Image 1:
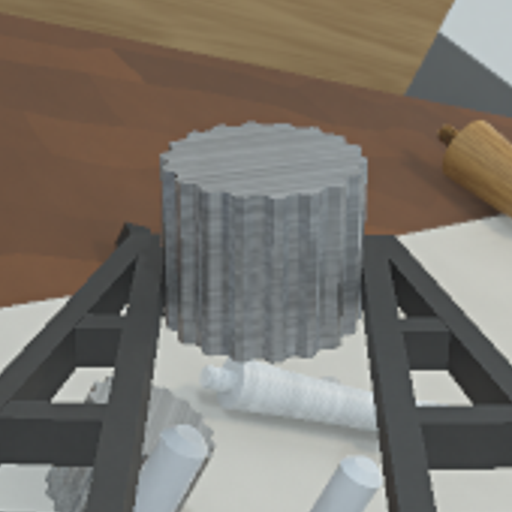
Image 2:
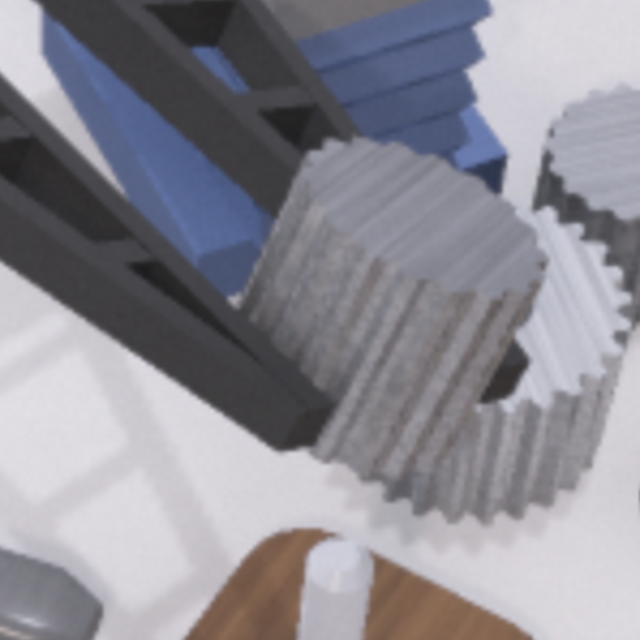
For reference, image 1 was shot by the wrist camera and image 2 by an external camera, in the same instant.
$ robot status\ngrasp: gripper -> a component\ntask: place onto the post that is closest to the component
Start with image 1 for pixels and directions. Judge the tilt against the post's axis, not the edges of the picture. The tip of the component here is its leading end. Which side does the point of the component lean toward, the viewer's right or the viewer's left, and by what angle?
The viewer's right, 25°
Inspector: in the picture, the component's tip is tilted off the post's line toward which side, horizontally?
Right
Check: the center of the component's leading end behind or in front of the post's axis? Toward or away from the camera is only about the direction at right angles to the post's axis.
In front
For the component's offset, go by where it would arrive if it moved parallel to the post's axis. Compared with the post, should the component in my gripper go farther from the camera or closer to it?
It should go farther from the camera.
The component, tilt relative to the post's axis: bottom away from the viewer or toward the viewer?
Away
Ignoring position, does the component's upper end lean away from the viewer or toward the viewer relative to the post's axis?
Toward
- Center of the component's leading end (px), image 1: (262, 314)
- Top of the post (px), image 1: (189, 433)
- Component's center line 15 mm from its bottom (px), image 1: (263, 209)
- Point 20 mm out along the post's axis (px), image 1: (251, 321)
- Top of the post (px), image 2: (341, 556)
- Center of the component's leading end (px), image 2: (335, 395)
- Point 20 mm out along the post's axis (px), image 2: (357, 440)
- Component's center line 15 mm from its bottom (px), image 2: (396, 274)
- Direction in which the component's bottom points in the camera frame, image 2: [-0.35, 0.71, 0.62]
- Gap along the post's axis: 23.4 mm
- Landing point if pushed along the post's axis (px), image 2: (318, 533)
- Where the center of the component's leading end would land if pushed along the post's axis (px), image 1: (188, 448)
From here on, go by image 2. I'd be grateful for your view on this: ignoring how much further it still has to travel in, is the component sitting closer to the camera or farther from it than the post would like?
farther
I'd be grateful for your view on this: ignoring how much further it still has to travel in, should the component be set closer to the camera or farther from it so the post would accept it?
closer
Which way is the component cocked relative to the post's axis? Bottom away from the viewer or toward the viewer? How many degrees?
19 degrees toward
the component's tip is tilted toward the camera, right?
yes
